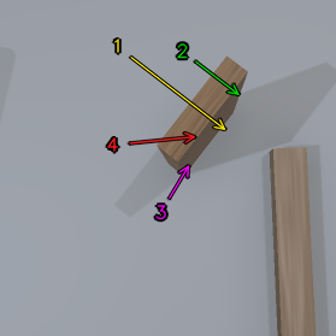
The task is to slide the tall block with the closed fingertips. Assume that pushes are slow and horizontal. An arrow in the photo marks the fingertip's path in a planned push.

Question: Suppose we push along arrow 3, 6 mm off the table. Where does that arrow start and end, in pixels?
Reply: From (169, 198) to (188, 166)

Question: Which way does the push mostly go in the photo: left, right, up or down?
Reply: up

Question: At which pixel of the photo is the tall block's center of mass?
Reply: (201, 126)

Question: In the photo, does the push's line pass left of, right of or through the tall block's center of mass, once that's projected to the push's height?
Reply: Through it

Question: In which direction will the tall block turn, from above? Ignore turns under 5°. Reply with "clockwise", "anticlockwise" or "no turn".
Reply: no turn
